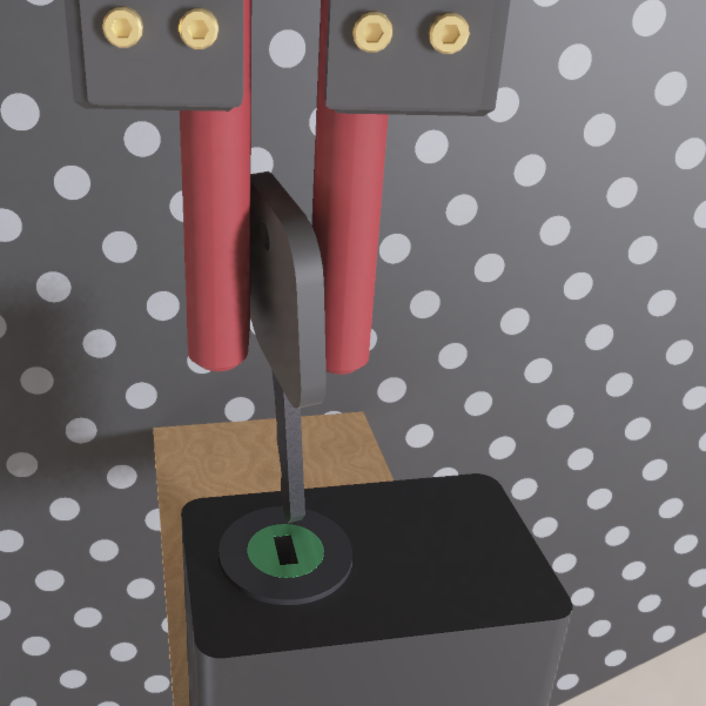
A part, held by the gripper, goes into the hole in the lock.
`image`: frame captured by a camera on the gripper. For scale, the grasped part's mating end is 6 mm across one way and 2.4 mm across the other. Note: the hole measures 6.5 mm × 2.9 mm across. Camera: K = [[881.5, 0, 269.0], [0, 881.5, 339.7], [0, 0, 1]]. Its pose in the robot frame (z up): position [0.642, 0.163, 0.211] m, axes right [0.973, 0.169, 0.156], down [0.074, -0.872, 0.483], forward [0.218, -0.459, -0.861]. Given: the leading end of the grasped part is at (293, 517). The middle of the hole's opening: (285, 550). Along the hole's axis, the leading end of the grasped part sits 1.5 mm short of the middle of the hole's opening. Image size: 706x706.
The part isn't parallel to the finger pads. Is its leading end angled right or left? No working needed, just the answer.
right
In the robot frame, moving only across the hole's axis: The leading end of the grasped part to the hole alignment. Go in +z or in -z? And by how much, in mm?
+z, 5.6 mm
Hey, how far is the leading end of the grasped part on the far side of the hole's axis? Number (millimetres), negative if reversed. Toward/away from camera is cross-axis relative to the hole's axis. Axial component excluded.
+5.9
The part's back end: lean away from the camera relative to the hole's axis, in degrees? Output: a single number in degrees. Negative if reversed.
-3
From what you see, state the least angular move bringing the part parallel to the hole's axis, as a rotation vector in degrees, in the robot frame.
[-2, 0, -4]
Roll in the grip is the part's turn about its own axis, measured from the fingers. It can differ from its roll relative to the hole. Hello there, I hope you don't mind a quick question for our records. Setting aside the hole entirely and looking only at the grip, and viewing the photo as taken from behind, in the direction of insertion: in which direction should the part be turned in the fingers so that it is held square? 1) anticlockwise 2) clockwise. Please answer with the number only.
2
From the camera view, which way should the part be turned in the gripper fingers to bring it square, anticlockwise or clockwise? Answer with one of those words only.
clockwise
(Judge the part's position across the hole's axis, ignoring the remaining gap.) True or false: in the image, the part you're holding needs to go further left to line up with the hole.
True
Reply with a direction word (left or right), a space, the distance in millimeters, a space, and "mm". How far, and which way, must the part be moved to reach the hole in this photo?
left 1.0 mm
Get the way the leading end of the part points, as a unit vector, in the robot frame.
[0.23, -0.97, -0.04]
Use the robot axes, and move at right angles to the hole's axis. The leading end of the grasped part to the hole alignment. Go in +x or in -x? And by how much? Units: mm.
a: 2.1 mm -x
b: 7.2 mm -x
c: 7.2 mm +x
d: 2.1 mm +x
a
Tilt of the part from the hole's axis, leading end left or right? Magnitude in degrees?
right, 4°
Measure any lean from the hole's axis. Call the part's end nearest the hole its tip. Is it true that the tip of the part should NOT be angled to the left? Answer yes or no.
no
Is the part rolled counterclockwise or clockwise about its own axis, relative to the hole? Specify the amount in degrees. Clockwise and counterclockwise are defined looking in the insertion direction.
counterclockwise, 7°
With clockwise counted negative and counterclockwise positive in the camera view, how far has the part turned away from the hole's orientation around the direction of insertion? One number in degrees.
+7°
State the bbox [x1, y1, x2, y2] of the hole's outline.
[273, 535, 298, 565]
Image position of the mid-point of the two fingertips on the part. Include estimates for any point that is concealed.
(278, 348)
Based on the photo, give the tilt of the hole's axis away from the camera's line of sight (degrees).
47°
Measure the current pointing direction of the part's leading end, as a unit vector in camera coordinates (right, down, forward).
[0.05, 0.85, 0.53]
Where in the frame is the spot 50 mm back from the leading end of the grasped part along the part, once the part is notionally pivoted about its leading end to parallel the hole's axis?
(303, 229)
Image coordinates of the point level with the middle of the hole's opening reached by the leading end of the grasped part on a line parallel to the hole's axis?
(292, 525)
